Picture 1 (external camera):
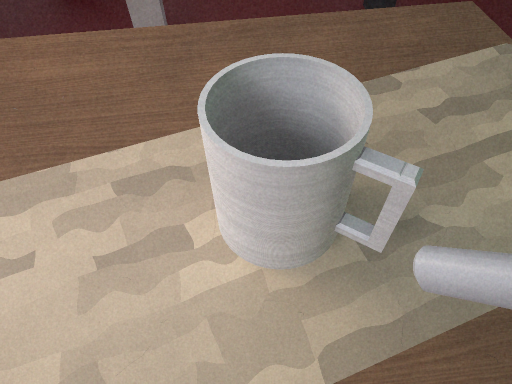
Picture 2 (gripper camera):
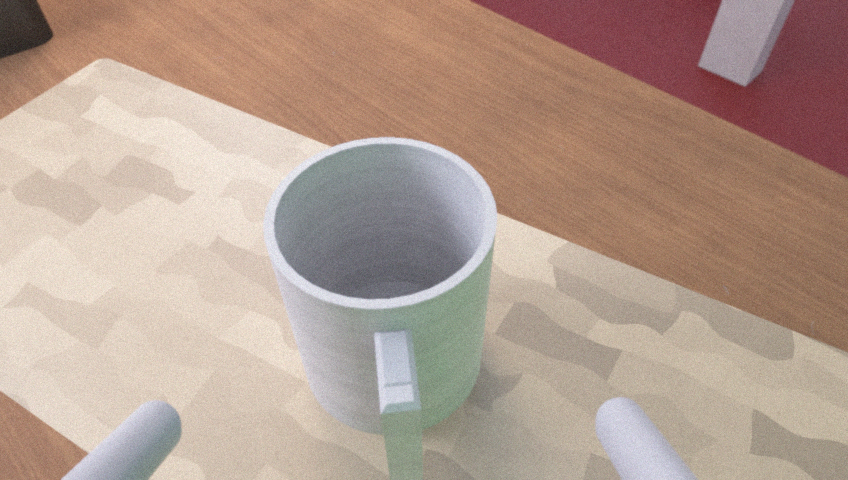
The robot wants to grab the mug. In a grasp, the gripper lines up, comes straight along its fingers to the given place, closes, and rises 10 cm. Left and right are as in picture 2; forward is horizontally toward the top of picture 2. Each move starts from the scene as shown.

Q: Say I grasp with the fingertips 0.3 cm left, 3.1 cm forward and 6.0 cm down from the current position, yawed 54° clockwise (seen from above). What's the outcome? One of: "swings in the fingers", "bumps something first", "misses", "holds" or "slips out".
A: bumps something first

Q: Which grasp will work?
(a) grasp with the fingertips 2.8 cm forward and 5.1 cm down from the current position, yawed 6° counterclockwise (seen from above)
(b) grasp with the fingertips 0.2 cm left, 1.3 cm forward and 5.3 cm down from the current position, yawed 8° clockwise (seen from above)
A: (a)

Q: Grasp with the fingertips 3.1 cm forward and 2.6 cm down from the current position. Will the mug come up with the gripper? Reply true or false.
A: false

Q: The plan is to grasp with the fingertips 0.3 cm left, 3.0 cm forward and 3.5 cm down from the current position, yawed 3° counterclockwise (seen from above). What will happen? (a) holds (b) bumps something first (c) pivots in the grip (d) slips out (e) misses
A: a

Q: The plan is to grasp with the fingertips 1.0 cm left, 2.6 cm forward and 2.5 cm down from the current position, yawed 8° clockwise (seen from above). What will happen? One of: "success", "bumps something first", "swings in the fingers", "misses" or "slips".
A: slips

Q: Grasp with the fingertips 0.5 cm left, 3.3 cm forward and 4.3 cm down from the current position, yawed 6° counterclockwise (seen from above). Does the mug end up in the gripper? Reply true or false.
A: true

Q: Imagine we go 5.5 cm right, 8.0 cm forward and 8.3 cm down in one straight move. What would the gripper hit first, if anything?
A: The mug

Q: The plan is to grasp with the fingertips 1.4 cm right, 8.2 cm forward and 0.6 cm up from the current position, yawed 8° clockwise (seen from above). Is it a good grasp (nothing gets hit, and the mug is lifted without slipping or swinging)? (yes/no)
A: no

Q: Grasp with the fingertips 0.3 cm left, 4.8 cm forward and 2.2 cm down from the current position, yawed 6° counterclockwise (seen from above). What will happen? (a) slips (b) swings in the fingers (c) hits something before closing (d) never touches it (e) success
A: a

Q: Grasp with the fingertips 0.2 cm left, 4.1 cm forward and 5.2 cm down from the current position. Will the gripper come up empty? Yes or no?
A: No

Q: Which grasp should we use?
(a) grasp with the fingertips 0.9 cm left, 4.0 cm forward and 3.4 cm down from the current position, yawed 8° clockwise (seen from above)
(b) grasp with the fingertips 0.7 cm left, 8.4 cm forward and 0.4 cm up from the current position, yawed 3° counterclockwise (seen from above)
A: (a)
